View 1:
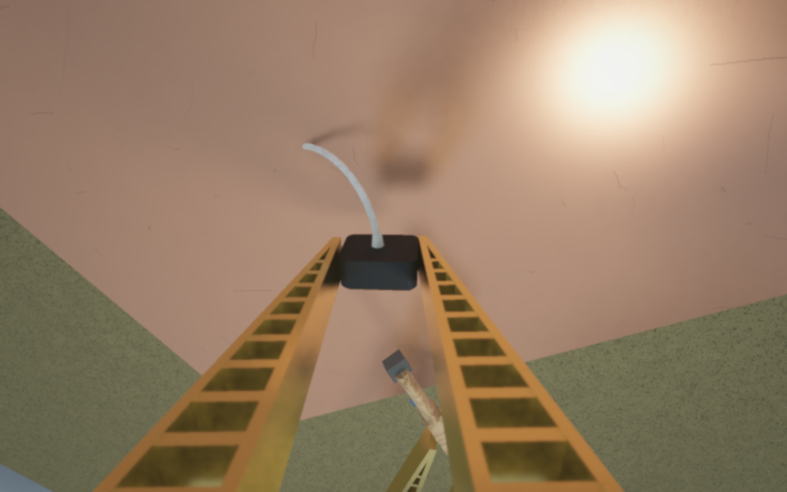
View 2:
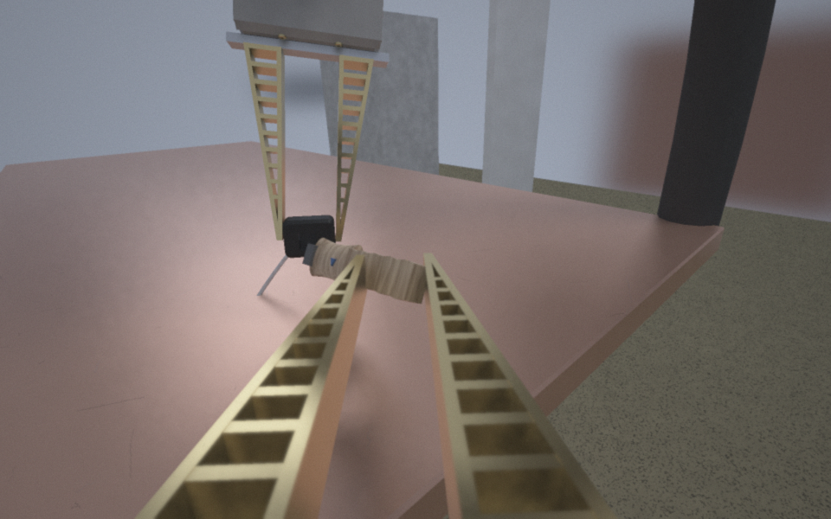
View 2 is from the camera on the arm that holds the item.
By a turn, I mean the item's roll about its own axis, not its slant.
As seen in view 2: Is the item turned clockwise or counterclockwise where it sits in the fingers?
clockwise

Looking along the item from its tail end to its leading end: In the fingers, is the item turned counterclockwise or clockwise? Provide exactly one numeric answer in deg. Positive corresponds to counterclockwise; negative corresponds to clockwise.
-22

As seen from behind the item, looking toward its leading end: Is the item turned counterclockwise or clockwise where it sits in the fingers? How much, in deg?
clockwise, 22°

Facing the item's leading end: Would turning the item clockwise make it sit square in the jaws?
yes
